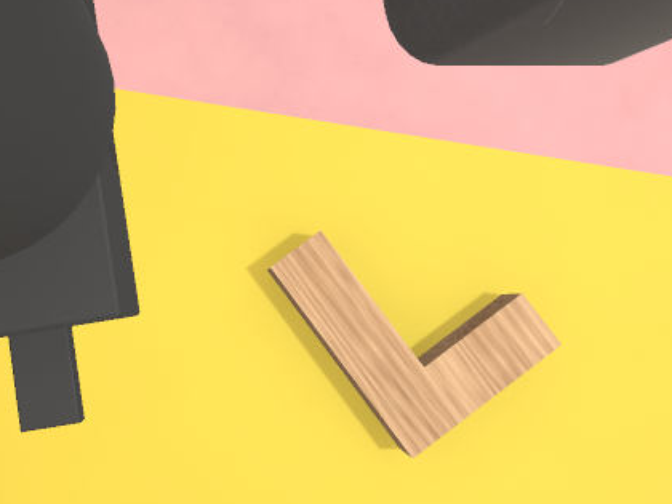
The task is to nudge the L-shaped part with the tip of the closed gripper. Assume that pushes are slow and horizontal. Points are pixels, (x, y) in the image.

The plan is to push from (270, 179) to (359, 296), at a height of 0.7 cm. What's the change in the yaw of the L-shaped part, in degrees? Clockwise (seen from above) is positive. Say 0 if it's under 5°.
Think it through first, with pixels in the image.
In the image, it goes mostly down.
The center of mass is at (403, 346).
The push's line passes through the center of mass.
Pushing down, through the center of mass, slides it with almost no turn.
Answer: 0
